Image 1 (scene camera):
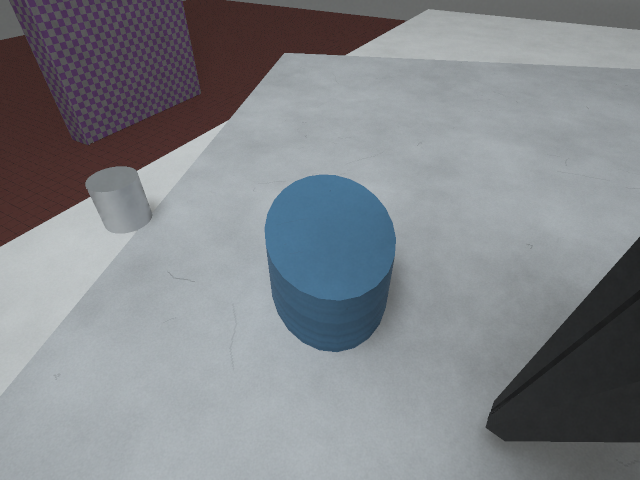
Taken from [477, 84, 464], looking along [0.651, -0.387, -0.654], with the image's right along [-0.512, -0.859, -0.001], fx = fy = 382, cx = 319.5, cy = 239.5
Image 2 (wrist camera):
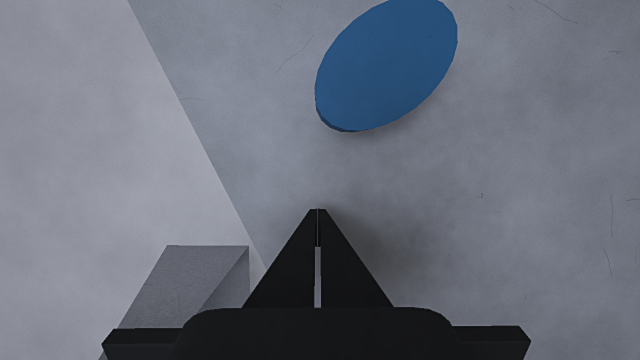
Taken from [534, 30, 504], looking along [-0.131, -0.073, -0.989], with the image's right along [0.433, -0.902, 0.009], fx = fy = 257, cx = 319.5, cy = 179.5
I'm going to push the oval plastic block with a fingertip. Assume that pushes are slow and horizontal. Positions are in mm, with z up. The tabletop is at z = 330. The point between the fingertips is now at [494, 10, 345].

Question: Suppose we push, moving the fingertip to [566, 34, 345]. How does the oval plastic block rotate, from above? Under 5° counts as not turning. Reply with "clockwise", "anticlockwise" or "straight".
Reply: clockwise

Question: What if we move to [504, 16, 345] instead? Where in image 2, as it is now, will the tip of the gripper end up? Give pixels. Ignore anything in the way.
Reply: [316, 194]

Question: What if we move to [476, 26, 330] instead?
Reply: [286, 219]
